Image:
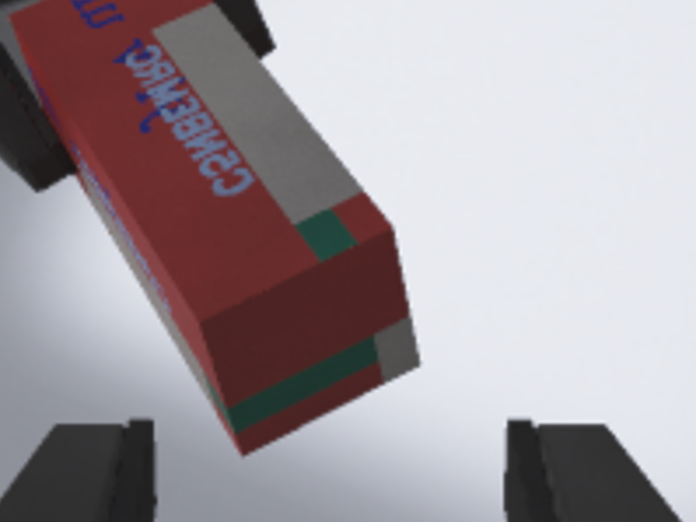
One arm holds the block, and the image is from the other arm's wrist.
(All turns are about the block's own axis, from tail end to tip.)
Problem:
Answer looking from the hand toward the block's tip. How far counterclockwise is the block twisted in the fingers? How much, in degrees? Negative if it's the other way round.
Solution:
8.9
